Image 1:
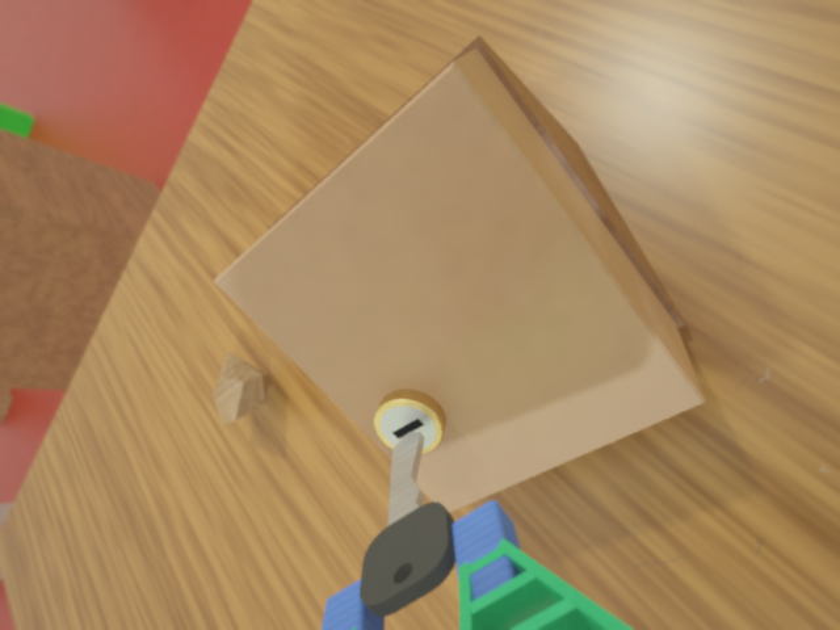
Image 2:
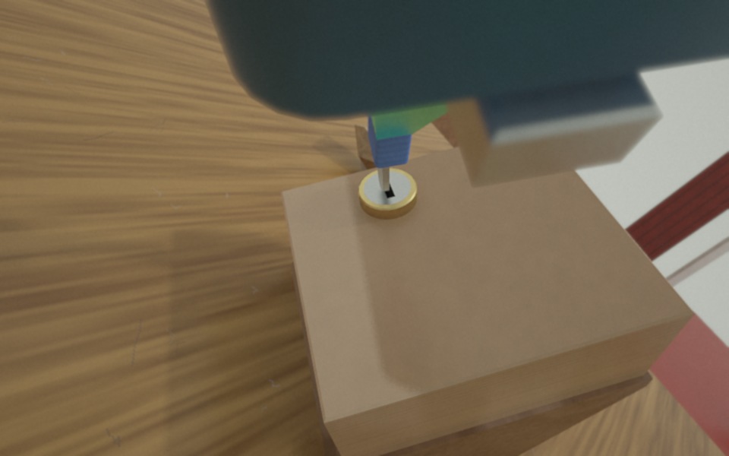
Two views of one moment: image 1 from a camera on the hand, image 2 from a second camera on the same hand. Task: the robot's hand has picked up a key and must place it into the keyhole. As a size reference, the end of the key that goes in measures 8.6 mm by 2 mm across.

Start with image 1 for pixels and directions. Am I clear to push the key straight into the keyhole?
Not yet. Swing the key's tail end 8.7° left and 15.6° to the far side, pivoting on its tip. Twist it 4.3° counterclockwise, as seen from its tail end. Move the key 1 mm left and 1 mm to the near side. Then slide it straight in.
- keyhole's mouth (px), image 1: (407, 428)
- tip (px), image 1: (408, 437)
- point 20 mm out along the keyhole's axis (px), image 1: (388, 487)
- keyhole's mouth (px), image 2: (387, 187)
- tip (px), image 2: (382, 183)
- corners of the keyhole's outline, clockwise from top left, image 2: (379, 178), (387, 176), (395, 196), (387, 198)
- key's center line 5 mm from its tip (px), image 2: (383, 175)
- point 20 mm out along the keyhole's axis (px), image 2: (381, 136)
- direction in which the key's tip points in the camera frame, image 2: [0.01, 0.40, 0.92]
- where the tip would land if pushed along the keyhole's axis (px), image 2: (383, 188)
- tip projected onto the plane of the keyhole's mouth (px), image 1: (410, 432)

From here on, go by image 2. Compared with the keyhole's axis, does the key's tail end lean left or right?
right

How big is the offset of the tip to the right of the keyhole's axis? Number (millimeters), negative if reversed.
-1
